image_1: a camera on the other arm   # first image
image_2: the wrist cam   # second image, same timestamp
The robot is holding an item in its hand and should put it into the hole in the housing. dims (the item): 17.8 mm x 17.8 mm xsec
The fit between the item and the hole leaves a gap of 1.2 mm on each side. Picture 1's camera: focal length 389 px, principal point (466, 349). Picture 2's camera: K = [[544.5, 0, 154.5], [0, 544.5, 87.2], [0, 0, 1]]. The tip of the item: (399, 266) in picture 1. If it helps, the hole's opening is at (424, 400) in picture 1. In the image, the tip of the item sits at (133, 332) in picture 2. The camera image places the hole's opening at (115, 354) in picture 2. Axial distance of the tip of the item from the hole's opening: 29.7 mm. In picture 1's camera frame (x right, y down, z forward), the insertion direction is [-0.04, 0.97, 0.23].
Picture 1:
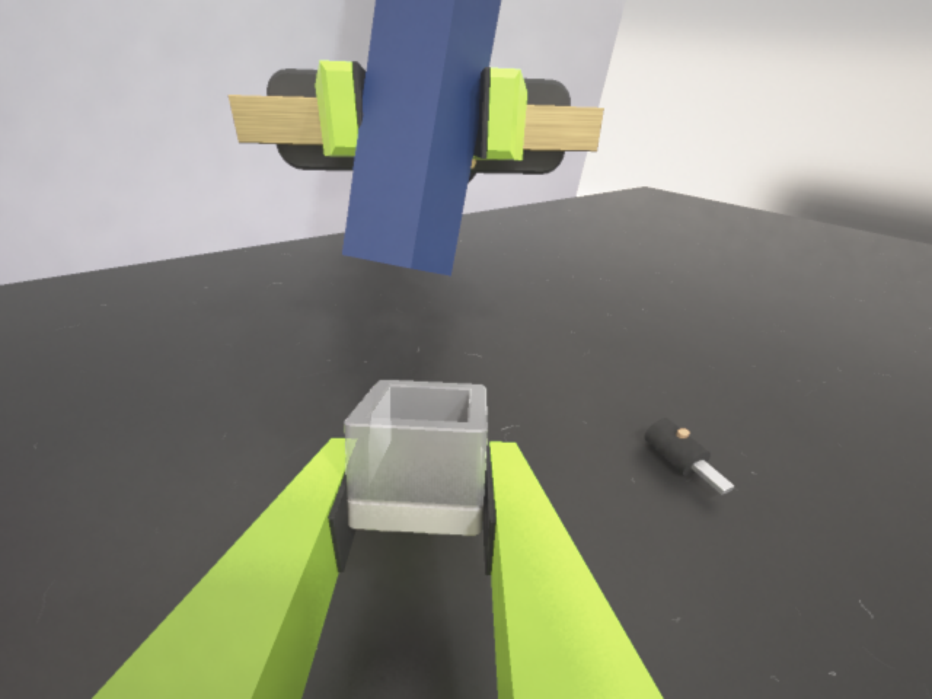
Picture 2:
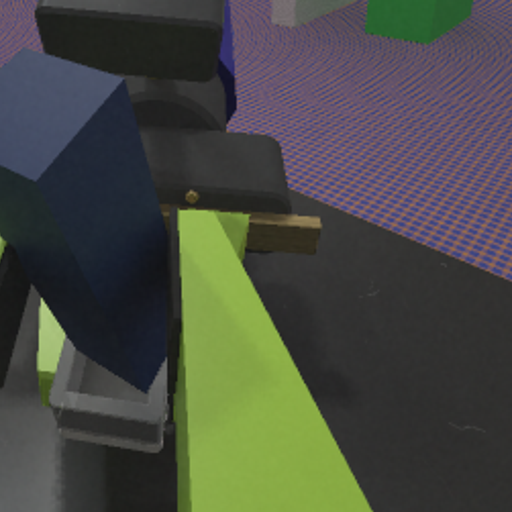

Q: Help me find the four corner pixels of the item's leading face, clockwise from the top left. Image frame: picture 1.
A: (341, 254), (390, 264), (451, 276), (410, 268)

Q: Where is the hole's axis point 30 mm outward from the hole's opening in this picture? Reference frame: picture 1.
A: (426, 266)

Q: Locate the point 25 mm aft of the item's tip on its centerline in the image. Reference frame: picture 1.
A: (417, 149)

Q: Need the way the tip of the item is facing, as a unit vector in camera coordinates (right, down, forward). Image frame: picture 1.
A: [-0.19, 0.97, 0.18]

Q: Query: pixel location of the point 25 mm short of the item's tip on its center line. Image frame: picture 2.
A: (107, 275)

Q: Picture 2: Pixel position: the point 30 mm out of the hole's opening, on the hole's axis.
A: (107, 297)

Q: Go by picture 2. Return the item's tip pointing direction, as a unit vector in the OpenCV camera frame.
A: [0.16, 0.72, 0.68]

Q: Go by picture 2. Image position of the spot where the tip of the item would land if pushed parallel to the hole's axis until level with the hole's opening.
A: (137, 386)

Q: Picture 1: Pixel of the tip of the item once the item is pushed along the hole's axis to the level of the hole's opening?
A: (399, 389)

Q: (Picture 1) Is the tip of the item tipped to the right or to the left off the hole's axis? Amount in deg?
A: 9° left

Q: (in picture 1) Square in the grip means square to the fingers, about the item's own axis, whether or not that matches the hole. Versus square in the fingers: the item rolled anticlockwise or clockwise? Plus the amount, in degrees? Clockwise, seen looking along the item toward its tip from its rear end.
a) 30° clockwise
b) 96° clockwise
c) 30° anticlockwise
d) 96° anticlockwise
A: a

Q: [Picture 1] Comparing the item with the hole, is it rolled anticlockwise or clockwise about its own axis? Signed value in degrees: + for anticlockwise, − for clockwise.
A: -23

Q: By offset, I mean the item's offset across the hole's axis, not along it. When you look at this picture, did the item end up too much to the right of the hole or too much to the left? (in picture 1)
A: left

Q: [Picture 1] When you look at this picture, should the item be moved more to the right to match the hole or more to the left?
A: right

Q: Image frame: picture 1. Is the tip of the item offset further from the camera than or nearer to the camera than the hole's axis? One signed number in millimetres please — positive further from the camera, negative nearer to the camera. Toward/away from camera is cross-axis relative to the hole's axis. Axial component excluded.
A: 8

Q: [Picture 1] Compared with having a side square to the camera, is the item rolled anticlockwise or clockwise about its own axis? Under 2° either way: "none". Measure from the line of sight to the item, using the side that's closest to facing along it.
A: Clockwise

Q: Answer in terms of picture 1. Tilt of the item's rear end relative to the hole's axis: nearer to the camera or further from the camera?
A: Further

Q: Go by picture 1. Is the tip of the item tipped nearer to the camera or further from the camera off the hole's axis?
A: Nearer
